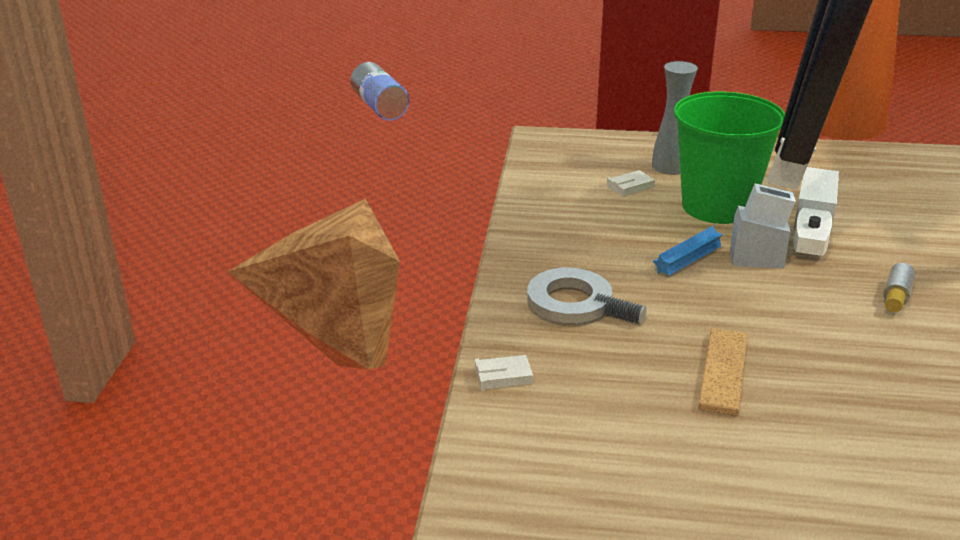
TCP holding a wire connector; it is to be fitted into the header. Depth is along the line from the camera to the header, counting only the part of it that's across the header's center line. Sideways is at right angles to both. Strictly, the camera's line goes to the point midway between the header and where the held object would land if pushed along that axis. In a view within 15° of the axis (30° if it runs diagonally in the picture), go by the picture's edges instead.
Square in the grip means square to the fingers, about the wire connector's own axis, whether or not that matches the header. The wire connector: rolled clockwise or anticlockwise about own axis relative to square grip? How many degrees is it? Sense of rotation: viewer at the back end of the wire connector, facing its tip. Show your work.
Across its tip, its midline runs from (767, 181) to (796, 188)
Square in the fingers, that would run from (767, 181) to (796, 188)
So it's rolled about 0°
Answer: 0 deg
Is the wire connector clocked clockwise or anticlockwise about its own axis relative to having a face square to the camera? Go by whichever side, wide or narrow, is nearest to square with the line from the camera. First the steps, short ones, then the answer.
Across its tip, its midline runs from (767, 181) to (796, 188)
Square to the camera, that would run from (767, 179) to (796, 190)
So it's rolled about 19° anticlockwise
Answer: Anticlockwise
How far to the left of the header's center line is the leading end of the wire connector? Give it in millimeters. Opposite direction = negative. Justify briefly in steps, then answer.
Tip at (782, 184), header at (775, 192)
Gap along the axis ≈ 5.0 mm
Pushed straight in, it lands at (778, 193)
Its miss has a component of 3.5 px to the right
Scale that way ≈ 1.98 px/mm
Offset = 3.5 / 1.98 = 1.8 mm
Answer: -1.8
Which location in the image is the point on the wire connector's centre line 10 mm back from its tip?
(788, 168)
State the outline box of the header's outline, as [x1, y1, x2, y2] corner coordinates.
[759, 186, 791, 198]
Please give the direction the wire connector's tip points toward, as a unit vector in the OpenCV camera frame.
[-0.19, 0.82, 0.54]
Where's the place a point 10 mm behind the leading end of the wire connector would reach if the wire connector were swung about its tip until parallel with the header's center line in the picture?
(789, 168)
